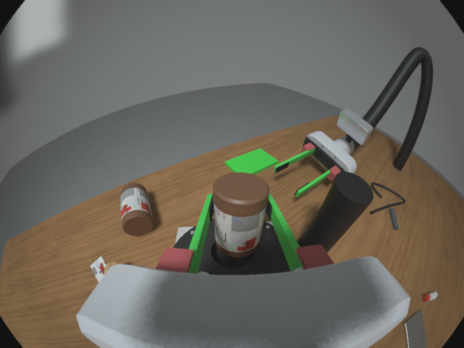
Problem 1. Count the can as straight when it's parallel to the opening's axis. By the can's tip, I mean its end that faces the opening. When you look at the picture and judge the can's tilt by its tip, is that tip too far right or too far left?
The tip is too far left.
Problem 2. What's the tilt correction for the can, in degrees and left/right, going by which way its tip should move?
3° right
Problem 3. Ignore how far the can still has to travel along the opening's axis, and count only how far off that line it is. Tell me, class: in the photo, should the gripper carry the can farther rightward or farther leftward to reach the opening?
It should carry it farther leftward.
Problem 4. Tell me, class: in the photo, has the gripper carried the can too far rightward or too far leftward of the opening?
It has carried it too far rightward.
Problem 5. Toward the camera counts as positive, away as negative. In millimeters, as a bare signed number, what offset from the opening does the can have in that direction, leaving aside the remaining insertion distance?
-4
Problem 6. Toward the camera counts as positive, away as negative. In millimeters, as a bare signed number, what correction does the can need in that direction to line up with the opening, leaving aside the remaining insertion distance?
4
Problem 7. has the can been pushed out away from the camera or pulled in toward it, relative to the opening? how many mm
pushed out away from the camera, 4 mm
